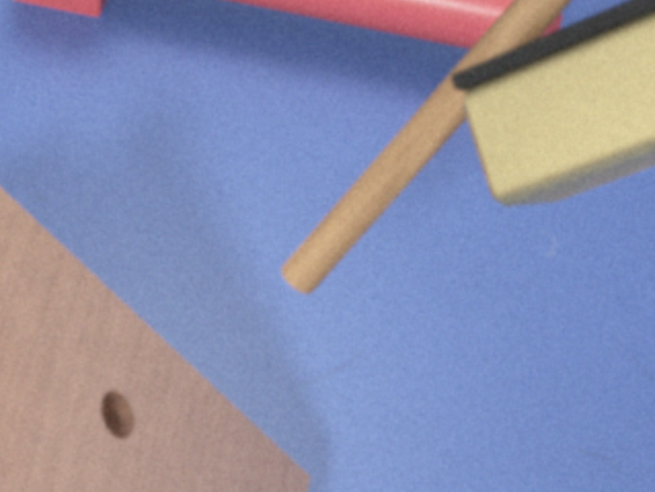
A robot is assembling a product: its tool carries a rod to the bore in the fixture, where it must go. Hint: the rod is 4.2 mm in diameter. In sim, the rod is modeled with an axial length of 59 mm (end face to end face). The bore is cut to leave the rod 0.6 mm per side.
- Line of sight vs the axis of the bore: 53°
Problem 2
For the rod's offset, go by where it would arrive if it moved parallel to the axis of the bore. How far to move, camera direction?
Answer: 7 mm toward the camera.
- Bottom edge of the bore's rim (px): (126, 438)
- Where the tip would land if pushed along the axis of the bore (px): (130, 341)
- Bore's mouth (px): (117, 414)
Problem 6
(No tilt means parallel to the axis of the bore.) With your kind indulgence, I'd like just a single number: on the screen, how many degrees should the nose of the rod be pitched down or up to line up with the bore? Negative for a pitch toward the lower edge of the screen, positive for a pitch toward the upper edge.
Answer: +25°
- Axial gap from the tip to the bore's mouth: 23 mm
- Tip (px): (297, 279)
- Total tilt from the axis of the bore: 25°
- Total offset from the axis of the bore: 10 mm
